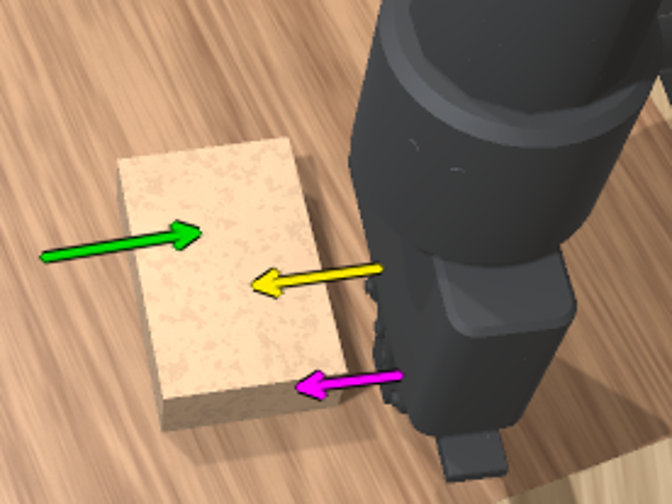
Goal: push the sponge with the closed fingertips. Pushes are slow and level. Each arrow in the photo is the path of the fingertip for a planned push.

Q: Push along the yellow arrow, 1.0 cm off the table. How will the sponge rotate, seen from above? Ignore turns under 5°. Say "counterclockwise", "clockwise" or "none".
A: none
